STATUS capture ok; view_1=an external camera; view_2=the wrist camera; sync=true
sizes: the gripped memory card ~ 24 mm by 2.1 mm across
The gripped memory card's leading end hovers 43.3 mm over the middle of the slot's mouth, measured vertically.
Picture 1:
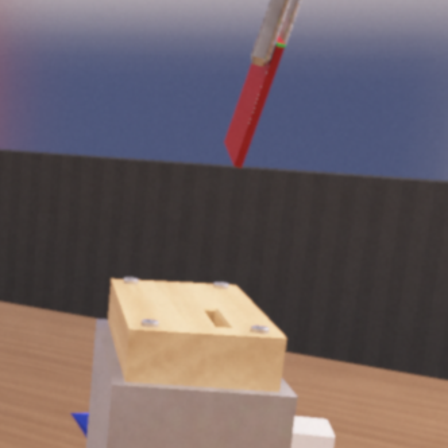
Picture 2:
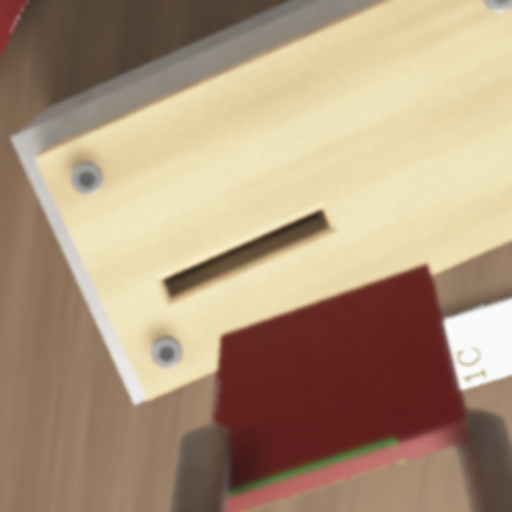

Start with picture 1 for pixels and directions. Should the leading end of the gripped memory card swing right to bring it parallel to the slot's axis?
Yes

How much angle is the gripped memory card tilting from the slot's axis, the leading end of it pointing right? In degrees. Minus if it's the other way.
-13

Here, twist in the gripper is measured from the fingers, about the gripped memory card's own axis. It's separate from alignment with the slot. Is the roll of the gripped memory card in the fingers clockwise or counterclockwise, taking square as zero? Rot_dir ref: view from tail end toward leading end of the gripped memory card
Counterclockwise

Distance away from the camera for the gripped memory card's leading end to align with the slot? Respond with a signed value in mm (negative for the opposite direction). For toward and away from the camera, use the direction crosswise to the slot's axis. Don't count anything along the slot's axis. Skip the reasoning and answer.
-4.9

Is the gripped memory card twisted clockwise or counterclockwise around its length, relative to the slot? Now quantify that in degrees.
Clockwise, 1°

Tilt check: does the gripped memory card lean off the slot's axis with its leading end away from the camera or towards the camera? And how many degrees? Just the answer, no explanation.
Away, 10°

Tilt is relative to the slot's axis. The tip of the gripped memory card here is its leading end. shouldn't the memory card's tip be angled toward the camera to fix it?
yes
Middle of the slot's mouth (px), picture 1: (216, 317)
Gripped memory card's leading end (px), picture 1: (232, 155)
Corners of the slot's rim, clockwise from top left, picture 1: (203, 307), (215, 308), (230, 327), (217, 326)
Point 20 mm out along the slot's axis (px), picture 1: (223, 244)
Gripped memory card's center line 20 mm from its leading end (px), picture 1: (258, 81)
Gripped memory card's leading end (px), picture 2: (325, 306)
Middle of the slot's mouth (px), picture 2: (246, 254)
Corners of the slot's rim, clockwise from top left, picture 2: (161, 279), (323, 207), (332, 228), (170, 299)
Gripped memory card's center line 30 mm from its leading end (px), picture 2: (335, 460)
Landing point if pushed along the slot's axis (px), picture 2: (279, 243)
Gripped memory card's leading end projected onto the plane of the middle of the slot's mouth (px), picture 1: (215, 313)
